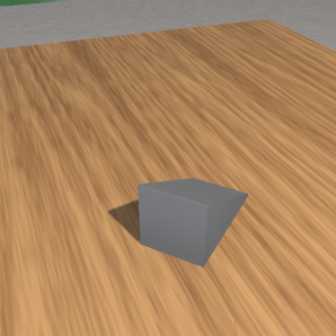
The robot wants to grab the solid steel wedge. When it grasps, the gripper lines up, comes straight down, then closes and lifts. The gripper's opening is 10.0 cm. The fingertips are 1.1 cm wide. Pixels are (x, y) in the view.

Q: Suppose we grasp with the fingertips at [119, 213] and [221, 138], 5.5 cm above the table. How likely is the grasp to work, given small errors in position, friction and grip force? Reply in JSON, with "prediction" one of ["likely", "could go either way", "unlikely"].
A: {"prediction": "unlikely"}
